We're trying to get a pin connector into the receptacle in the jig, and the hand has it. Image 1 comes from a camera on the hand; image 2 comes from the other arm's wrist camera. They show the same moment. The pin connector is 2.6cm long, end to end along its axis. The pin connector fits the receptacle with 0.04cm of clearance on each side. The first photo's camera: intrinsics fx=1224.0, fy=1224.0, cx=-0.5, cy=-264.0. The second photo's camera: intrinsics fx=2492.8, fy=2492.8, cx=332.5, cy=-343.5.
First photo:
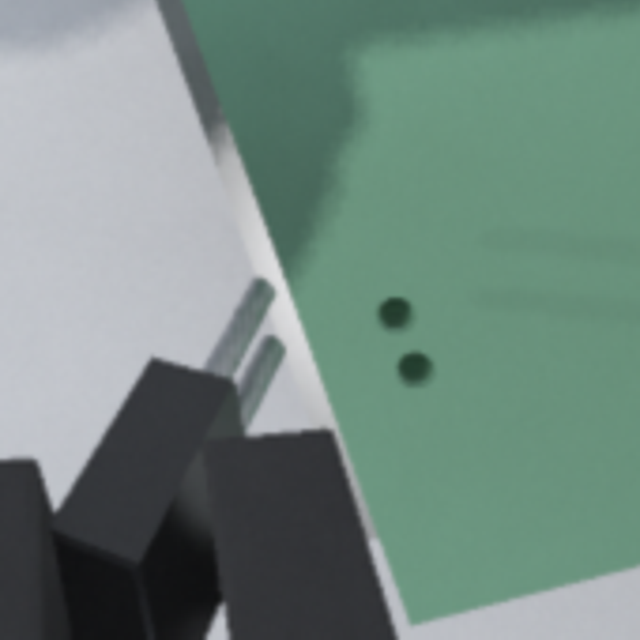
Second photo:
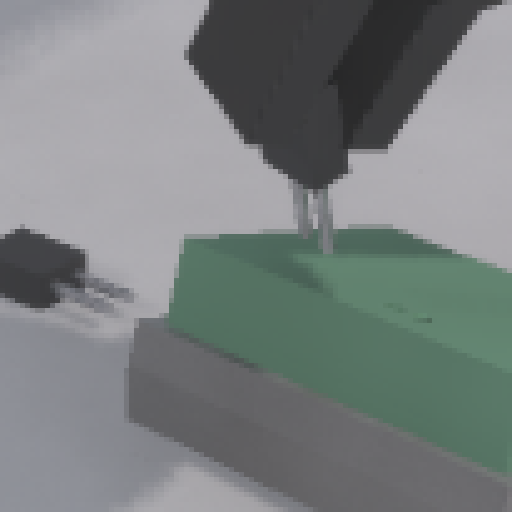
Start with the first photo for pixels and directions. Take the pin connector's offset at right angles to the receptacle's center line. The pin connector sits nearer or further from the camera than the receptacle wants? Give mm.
Nearer, 10.1 mm.
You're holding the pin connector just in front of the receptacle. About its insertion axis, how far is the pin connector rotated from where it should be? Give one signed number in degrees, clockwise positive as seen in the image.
+11°
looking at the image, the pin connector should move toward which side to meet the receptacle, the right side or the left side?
the right side
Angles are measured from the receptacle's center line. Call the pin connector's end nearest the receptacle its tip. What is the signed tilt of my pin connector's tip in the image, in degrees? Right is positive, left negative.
30°
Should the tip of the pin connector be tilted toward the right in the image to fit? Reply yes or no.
no
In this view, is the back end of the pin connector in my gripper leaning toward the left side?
Yes
